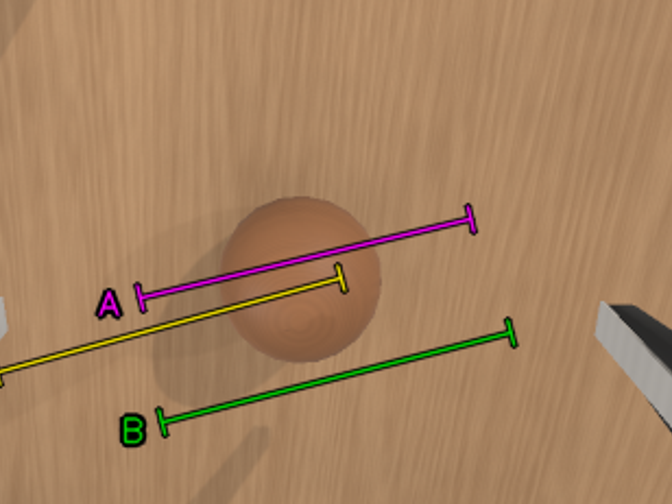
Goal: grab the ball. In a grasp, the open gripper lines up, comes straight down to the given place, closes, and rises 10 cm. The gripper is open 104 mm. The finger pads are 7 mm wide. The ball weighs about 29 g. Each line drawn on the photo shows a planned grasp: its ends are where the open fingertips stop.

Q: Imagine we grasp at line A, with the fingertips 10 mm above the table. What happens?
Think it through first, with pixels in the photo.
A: Open fingertips: [140, 298] and [470, 219]
Way in: clear.
The fingers overlap it by 36 mm from their tips.
Width at the pads: 45 mm
Once gripped, the pads press on it head-on.
Weight: about 29 g
Center of mass: [299, 276], 2 mm horizontally from the middle of where it's gripped
The pads can hold that.
Answer: It's held firmly, and lifts cleanly.
